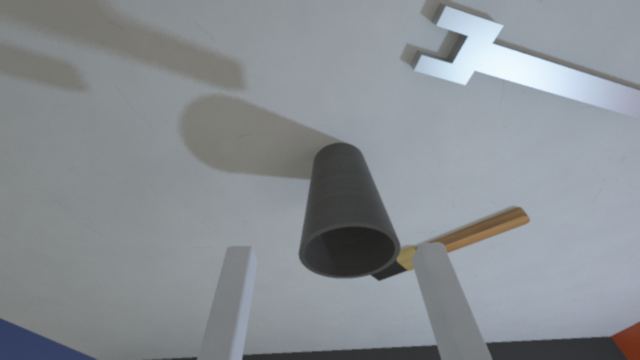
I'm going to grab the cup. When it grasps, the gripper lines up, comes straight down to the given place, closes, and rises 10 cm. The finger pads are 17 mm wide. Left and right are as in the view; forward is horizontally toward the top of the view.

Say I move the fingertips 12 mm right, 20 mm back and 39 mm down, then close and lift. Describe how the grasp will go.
It's held firmly, and lifts cleanly.

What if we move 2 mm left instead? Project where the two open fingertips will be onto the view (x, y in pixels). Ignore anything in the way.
[251, 254] and [410, 251]

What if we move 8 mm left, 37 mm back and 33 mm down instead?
[259, 241] and [376, 239]

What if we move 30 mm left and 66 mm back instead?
[226, 308] and [346, 306]

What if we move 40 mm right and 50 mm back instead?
[332, 296] and [457, 293]
